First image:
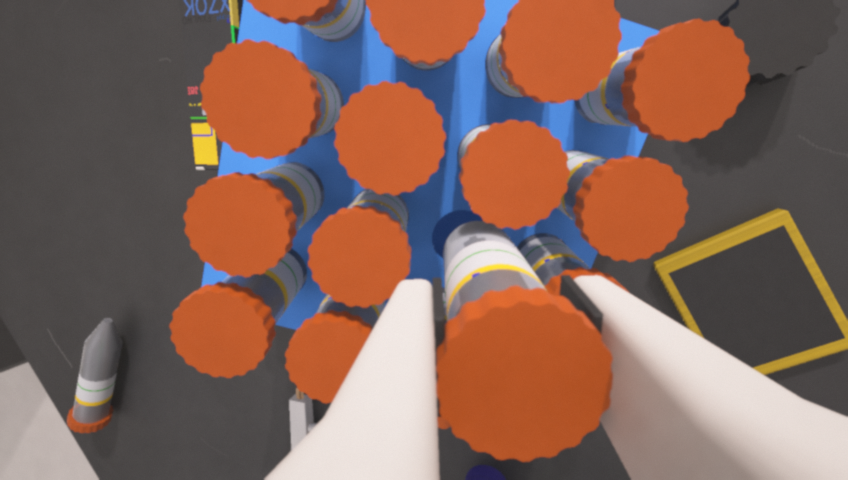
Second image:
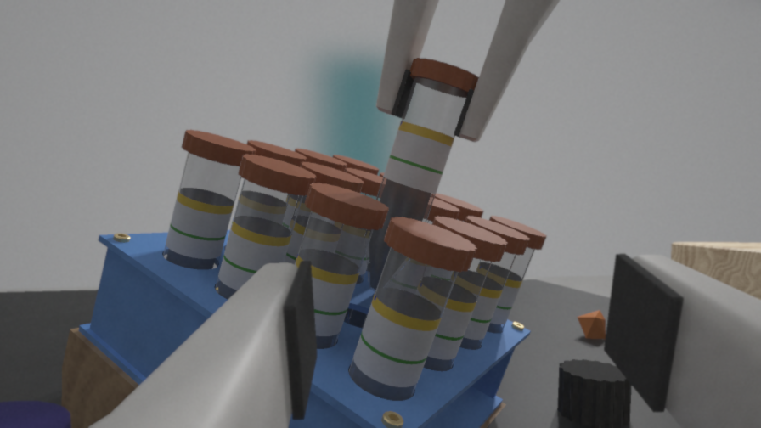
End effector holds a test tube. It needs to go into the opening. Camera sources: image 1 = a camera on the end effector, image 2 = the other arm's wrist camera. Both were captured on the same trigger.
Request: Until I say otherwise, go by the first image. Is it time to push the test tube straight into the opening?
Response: No. Swing the test tube's rear end 3 deg away from the camera, pivoting on its tip. Move the test tube 3.7 mm left and 1.9 mm away from the camera. Then guide it straight in.
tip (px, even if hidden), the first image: (472, 239)
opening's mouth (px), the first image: (461, 238)
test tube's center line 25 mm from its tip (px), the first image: (480, 261)
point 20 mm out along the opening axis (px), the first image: (466, 256)
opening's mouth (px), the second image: (357, 315)
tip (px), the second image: (375, 289)
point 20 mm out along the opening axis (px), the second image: (373, 267)
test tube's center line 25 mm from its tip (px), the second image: (395, 229)
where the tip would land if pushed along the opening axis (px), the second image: (366, 315)
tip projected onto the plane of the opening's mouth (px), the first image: (469, 230)
